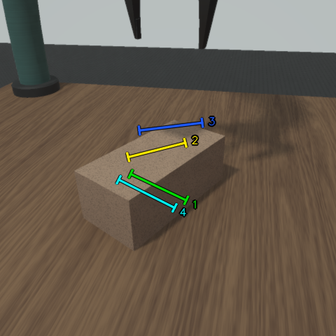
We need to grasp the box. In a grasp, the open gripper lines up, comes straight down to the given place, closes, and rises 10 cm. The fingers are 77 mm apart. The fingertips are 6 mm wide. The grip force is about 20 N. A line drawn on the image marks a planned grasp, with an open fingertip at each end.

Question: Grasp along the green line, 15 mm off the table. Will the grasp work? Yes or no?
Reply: Yes
